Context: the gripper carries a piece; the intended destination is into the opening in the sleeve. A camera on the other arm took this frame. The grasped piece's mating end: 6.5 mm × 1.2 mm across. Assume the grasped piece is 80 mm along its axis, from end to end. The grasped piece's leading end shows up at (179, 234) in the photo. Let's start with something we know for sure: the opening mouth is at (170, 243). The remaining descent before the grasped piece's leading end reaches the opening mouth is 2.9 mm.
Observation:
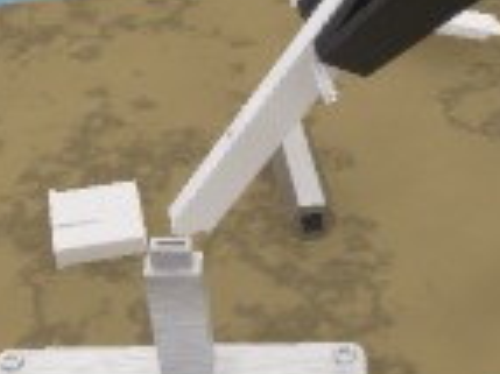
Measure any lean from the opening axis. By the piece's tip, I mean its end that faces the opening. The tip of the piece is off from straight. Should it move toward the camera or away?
toward
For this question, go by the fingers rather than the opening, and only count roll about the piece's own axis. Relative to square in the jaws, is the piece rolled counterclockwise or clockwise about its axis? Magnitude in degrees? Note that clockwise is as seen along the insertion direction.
Hard to tell from this view: somewhere between 38° clockwise and 9° counterclockwise. I'd look again from closer, or from another side.
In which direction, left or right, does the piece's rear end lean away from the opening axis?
Right
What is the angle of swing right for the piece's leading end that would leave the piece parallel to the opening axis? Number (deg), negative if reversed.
34
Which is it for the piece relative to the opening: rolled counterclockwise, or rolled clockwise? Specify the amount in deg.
Hard to tell from this view: probably between 2° counterclockwise and 49° counterclockwise. I'd look again from closer, or from another side.
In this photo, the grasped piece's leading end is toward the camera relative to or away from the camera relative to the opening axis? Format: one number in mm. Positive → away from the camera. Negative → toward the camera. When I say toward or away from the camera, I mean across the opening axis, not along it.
0
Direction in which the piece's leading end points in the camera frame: [-0.52, 0.53, 0.67]
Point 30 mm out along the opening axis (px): (154, 136)
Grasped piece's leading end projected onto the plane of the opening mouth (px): (180, 243)
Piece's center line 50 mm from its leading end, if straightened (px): (152, 39)
